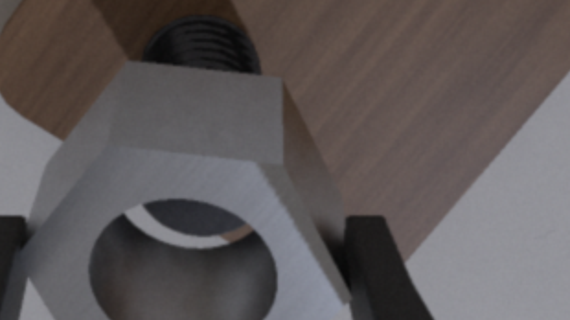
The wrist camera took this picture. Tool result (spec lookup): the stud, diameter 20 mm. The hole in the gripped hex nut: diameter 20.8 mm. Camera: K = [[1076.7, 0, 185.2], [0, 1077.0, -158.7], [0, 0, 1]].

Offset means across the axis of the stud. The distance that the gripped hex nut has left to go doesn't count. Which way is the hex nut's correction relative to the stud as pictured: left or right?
Right
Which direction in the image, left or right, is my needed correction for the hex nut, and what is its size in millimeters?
Right, 1.3 mm
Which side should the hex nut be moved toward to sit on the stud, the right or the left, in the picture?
right
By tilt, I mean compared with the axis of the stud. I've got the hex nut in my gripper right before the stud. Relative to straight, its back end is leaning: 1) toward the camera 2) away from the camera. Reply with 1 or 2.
2
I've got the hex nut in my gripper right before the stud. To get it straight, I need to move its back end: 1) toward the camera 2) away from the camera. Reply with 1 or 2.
1
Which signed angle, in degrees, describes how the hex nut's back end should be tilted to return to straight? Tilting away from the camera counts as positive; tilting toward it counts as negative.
-5°
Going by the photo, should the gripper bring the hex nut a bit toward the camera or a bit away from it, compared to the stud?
A bit away from the camera, 5.8 mm.
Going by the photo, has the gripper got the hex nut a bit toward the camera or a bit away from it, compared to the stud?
A bit toward the camera, 5.8 mm.
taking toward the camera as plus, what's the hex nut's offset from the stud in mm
+5.8 mm
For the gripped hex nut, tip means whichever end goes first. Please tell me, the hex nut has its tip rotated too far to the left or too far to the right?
Too far to the right.
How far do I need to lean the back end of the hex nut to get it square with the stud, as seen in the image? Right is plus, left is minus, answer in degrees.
5°
